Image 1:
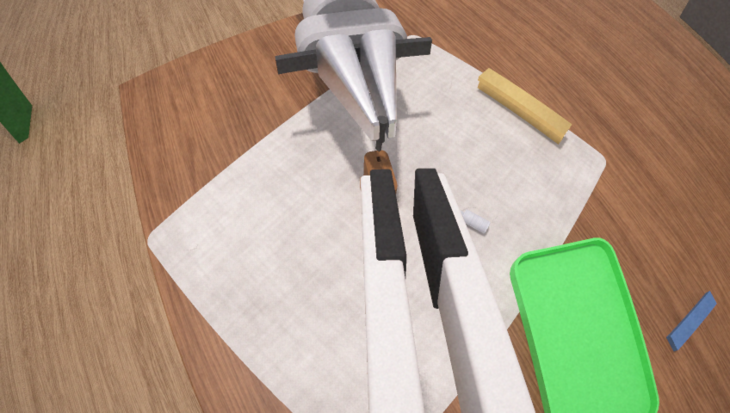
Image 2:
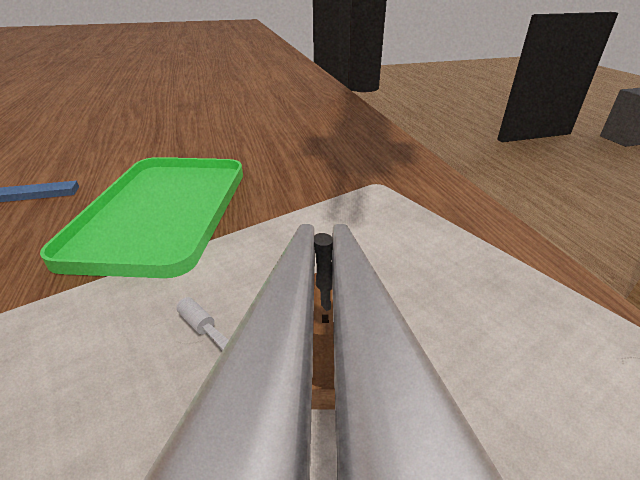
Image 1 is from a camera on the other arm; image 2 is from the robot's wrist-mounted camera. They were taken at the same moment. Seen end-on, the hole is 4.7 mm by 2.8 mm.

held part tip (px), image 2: [326, 307]
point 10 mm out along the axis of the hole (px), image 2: [325, 301]
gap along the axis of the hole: 9.0 mm
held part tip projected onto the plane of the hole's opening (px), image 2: [325, 322]
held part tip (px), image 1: [378, 149]
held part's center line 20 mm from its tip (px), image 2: [324, 268]
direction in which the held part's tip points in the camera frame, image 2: [0.04, 0.80, 0.60]
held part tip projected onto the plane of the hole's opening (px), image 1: [377, 156]

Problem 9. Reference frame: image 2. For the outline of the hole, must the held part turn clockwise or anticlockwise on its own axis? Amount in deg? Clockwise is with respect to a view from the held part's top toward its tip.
Unclear from this view: probably between 39° clockwise and 6° clockwise. A closer look or another angle would help.

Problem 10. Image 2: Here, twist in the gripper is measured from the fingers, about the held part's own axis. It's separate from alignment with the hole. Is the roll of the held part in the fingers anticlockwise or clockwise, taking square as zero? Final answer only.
anticlockwise
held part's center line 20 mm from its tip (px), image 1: [380, 132]
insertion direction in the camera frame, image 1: [-0.02, 0.48, 0.87]
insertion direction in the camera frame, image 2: [0.00, 0.80, 0.60]

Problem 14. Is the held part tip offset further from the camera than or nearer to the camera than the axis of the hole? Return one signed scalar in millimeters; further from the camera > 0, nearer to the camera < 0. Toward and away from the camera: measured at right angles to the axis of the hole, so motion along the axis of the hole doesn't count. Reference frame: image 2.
-2.3

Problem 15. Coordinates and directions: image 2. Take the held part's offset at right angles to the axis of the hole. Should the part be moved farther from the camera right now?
Yes
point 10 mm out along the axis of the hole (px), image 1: [379, 151]
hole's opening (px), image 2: [325, 318]

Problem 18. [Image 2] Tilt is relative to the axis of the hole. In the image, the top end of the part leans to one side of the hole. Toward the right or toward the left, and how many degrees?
Toward the left, 2°
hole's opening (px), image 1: [378, 159]

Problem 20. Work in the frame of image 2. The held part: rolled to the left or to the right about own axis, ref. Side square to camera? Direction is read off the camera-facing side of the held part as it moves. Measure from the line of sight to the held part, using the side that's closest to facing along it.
right

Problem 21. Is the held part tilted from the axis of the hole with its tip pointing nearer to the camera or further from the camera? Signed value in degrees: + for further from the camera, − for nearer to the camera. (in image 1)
-1

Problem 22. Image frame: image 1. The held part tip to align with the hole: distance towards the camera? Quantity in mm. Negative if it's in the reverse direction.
2.2

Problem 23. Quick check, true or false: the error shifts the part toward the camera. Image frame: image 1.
False

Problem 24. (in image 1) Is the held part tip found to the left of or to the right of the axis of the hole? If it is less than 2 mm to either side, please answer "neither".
neither

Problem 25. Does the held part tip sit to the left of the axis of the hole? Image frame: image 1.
yes
